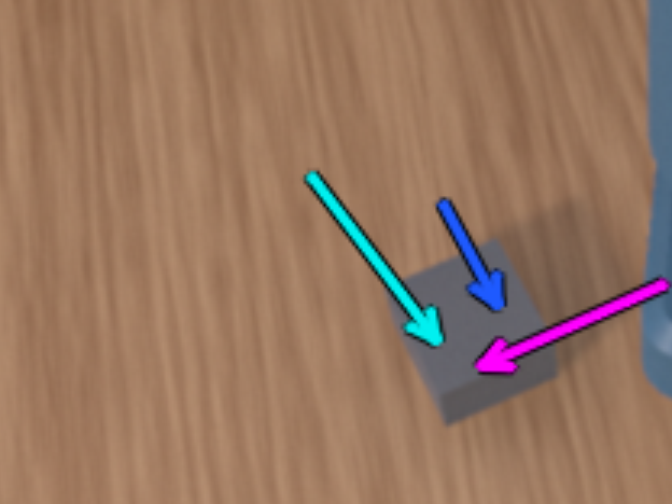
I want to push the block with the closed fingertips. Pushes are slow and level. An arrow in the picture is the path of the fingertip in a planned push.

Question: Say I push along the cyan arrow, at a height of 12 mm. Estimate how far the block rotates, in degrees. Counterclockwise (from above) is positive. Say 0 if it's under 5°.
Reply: 45

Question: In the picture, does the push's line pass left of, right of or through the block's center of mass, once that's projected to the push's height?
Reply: Left of it

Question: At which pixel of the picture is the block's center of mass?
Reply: (471, 332)

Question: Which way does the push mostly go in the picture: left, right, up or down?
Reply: down

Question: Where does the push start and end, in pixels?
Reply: From (312, 177) to (436, 339)
